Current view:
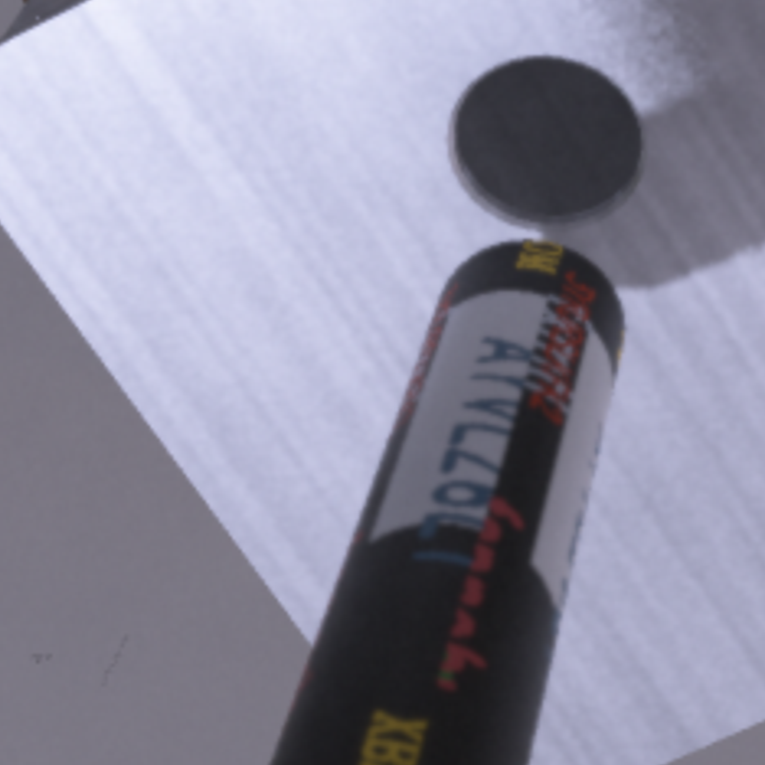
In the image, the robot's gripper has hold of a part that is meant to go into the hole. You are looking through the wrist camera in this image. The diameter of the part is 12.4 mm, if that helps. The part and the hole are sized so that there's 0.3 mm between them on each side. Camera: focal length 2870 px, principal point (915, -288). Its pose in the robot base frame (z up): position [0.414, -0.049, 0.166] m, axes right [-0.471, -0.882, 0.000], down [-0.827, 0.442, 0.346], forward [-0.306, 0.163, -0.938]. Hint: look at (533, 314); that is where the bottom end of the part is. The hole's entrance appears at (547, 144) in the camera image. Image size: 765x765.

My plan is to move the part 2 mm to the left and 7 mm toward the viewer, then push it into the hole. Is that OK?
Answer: Not yet. Tilt the part's tail end 4° away from the viewer, pivoting on its tip. Then make that move, and slide it straight in.
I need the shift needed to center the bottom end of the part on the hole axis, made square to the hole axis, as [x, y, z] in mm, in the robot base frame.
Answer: [6.0, -3.1, 0.0]
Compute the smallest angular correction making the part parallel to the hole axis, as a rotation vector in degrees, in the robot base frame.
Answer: [-1, -4, 0]
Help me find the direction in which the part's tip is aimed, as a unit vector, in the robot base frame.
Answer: [-0.07, 0.02, -1.00]
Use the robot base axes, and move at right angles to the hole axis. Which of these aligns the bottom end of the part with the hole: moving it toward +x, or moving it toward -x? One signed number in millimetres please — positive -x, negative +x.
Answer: -6
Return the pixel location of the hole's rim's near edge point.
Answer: (566, 62)
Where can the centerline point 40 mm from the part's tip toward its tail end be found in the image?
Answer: (426, 681)
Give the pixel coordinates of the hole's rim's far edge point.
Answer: (528, 224)
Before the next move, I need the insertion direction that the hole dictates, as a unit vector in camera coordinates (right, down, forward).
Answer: [0.00, -0.35, 0.94]
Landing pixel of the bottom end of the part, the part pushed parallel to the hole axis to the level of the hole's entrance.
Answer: (552, 231)
